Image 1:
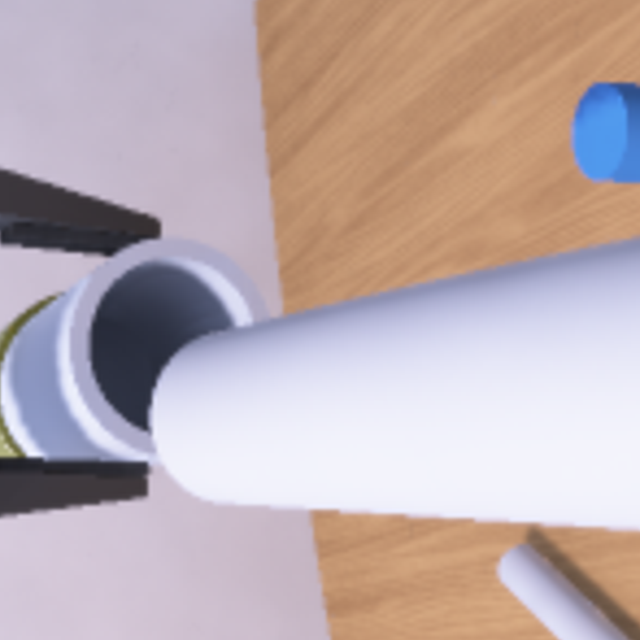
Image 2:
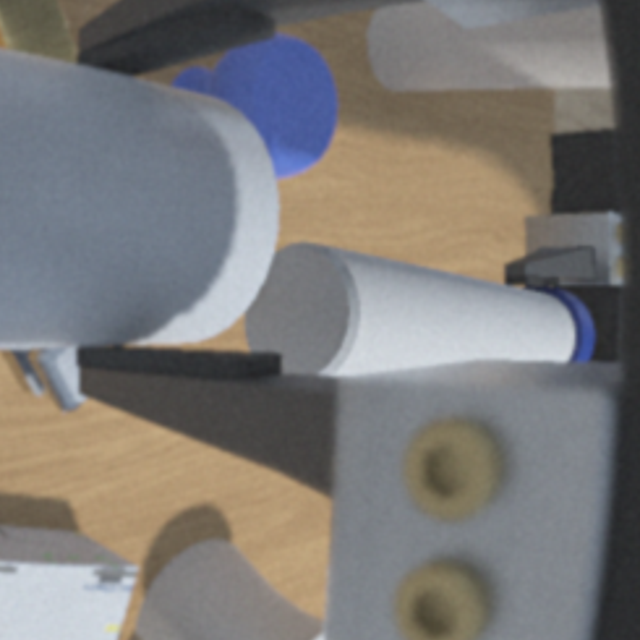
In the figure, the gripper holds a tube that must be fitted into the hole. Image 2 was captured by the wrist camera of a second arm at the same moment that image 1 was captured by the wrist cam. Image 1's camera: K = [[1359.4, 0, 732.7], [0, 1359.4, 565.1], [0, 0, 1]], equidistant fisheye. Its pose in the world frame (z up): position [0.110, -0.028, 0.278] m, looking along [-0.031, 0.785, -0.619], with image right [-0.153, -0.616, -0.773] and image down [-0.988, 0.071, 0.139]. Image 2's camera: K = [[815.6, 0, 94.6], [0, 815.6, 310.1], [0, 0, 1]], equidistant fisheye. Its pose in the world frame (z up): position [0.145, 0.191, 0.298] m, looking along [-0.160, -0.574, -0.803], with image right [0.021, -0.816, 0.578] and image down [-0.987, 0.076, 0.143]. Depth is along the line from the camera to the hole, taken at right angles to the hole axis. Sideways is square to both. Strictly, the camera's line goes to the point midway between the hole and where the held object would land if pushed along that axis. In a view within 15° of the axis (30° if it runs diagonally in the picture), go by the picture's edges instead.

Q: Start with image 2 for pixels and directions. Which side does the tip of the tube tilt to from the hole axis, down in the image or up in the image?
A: up
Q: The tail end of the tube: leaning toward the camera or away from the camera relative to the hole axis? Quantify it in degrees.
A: away, 1 deg
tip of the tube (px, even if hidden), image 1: (227, 417)
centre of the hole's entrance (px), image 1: (174, 346)
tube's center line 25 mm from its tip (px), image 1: (324, 408)
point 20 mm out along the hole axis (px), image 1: (230, 321)
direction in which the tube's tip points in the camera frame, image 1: [-0.67, -0.06, 0.74]
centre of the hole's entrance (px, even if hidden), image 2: (181, 218)
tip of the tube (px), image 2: (294, 314)
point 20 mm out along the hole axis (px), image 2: (293, 230)
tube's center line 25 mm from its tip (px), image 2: (391, 322)
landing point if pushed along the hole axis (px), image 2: (181, 314)
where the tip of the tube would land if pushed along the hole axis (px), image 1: (171, 432)
